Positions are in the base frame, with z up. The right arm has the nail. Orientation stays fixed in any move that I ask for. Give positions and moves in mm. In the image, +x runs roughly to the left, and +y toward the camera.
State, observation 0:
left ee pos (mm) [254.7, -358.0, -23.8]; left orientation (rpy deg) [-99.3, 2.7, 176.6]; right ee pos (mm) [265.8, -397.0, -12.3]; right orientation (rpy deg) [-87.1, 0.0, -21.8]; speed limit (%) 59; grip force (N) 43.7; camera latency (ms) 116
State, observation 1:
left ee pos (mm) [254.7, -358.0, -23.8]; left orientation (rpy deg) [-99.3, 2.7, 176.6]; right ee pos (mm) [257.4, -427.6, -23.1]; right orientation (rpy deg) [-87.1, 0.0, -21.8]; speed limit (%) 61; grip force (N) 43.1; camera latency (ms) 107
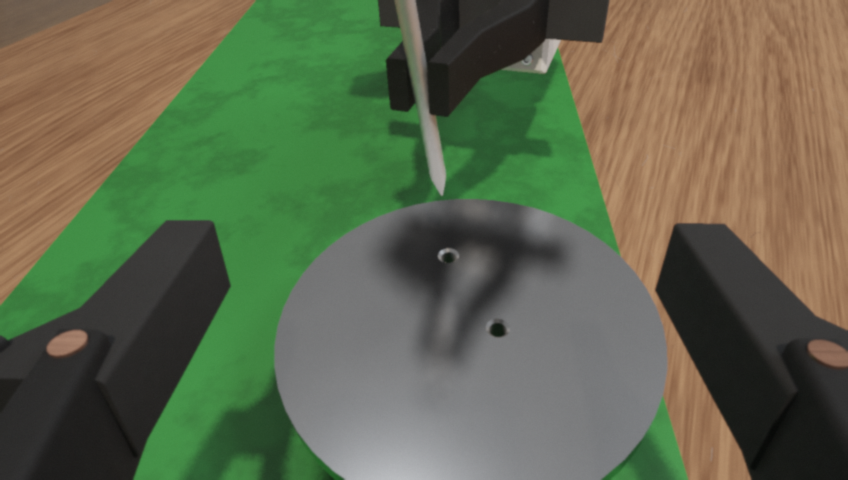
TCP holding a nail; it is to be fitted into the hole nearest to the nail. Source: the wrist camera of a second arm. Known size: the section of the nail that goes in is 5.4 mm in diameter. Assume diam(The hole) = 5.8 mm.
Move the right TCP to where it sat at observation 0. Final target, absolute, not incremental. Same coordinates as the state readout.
[265.8, -397.0, -12.3]
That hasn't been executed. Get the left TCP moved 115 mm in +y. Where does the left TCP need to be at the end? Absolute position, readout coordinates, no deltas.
[254.7, -243.0, -23.8]
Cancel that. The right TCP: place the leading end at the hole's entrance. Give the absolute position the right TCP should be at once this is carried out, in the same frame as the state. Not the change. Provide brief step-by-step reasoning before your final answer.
Now at [257.4, -427.6, -23.1]
Move by [-1.2, 4.0, -25.6]
x: 257.4 - 1.2 = 256.2
y: -427.6 + 4.0 = -423.6
z: -23.1 - 25.6 = -48.7
Answer: [256.2, -423.6, -48.7]
